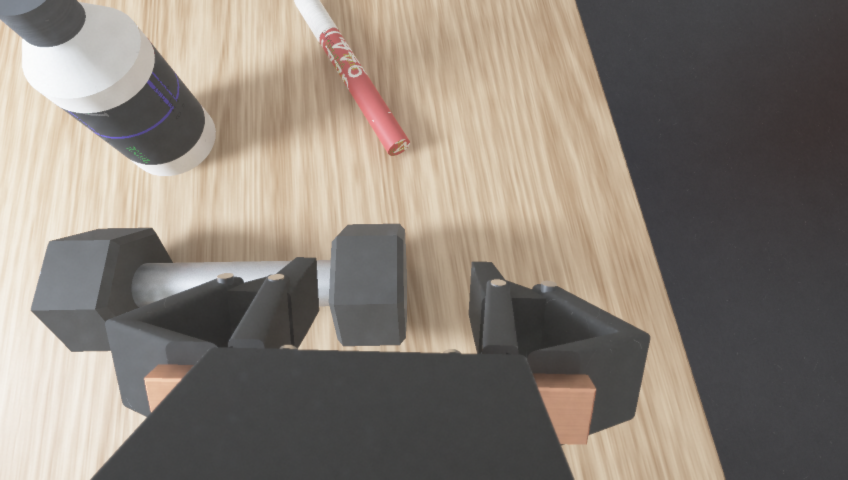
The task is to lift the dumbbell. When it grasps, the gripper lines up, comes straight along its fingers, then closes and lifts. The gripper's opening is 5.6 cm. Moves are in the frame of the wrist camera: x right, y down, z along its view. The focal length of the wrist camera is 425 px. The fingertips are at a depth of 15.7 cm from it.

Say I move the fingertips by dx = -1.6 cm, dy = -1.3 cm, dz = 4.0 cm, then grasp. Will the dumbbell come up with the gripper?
No

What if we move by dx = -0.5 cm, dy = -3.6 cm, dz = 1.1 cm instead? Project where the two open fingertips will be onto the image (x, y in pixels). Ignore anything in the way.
(311, 192) and (453, 195)

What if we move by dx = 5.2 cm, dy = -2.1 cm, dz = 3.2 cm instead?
(452, 229) and (579, 232)

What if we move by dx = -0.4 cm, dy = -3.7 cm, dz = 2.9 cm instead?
(324, 192) and (452, 195)

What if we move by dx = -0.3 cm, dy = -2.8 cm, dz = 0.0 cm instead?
(311, 208) and (463, 212)

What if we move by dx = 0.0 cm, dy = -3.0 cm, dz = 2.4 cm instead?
(332, 207) and (463, 211)

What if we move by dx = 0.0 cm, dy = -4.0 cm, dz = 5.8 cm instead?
(346, 194) and (457, 196)

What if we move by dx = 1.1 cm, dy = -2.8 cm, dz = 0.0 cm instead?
(348, 210) and (499, 214)

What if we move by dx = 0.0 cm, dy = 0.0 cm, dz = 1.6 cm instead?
(327, 281) and (465, 284)
